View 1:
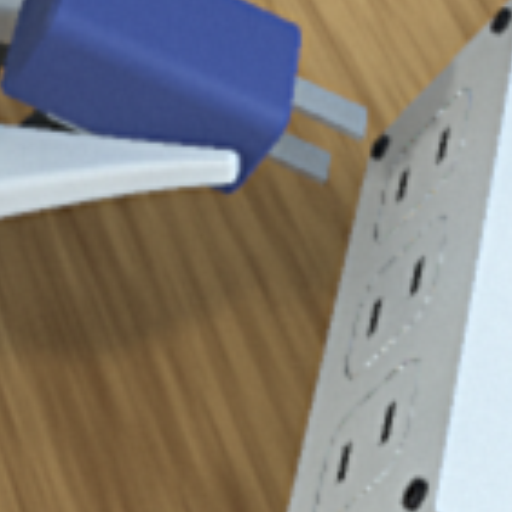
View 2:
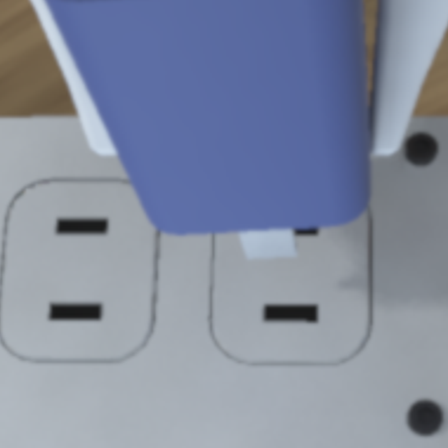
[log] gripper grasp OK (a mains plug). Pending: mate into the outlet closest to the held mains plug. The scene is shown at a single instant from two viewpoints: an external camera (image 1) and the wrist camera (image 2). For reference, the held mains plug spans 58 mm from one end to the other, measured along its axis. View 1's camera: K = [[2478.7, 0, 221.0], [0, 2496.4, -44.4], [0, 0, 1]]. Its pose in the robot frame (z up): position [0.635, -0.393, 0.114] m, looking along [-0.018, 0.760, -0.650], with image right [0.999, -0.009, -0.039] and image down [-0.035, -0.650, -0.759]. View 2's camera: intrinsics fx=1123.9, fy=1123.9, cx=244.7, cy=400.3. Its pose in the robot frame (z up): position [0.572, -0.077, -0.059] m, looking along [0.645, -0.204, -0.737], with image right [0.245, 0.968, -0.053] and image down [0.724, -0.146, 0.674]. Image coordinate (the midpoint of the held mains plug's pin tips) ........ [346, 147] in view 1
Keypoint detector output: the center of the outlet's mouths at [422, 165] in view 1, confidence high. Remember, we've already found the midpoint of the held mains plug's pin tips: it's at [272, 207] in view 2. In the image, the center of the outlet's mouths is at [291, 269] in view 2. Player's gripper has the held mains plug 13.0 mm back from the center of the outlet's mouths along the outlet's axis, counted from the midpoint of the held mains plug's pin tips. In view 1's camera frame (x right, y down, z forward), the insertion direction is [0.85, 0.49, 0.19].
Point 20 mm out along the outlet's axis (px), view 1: [322, 108]
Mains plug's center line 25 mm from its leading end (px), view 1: [214, 87]
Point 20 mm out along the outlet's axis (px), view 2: [288, 205]
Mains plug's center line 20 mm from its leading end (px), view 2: [251, 123]
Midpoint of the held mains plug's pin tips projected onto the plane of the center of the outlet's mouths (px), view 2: [275, 248]
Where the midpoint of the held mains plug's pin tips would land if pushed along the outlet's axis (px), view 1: [410, 184]
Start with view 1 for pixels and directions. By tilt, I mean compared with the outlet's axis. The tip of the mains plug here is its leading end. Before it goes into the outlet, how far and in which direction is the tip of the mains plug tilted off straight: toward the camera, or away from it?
2° away from the camera
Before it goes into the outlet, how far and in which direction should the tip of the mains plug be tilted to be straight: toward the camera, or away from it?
2° toward the camera
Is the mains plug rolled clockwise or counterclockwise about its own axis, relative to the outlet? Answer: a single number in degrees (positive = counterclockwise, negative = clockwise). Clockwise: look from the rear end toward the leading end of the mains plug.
2
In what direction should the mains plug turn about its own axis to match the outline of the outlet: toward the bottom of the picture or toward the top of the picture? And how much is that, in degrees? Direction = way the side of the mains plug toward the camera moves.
2 degrees down
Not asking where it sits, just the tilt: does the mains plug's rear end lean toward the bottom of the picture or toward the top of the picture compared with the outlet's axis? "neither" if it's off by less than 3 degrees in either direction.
Down
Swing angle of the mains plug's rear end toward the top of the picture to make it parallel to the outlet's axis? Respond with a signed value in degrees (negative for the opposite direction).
5
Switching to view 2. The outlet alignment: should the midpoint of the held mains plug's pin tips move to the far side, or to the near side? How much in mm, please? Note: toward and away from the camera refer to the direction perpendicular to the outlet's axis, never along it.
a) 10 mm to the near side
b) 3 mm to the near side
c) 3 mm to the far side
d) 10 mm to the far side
b
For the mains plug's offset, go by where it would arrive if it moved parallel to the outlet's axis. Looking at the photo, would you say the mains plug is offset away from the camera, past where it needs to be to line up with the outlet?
Yes
